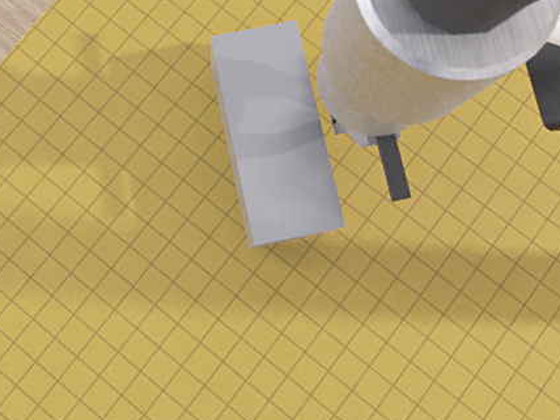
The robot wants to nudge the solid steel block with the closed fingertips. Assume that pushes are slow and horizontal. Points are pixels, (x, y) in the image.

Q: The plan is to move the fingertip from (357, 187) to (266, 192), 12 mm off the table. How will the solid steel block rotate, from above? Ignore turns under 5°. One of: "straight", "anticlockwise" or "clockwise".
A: clockwise
